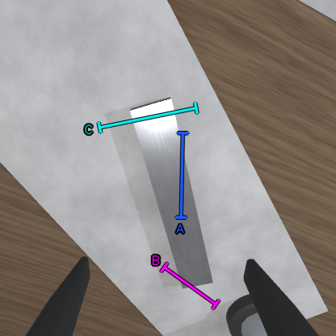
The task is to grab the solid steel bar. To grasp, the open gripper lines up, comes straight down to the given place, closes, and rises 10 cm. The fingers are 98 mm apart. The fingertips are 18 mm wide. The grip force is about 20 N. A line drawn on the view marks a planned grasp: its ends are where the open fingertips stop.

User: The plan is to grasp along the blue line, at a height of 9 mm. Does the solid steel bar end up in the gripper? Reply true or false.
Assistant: false
